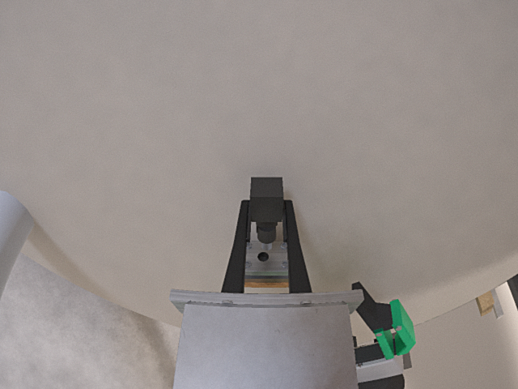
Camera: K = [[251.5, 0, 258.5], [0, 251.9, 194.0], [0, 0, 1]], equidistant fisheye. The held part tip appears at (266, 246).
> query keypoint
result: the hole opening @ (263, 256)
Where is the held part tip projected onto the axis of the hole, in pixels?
(263, 248)
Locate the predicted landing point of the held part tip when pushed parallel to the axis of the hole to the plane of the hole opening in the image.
(266, 254)
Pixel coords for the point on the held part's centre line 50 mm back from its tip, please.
(266, 199)
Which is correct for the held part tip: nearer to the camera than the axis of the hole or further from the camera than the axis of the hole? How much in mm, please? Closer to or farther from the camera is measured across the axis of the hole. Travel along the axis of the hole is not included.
further, 2.0 mm
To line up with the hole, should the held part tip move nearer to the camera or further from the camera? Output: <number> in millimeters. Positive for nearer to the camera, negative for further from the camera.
2.0
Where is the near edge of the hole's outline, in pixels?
(263, 261)
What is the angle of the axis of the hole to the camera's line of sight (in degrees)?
31 deg
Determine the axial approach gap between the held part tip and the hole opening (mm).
11.6 mm
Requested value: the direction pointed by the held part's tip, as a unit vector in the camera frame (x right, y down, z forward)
[0.02, 0.71, 0.70]
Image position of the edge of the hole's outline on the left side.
(257, 256)
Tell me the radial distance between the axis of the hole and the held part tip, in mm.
3.4 mm
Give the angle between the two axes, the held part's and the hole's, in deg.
0 deg
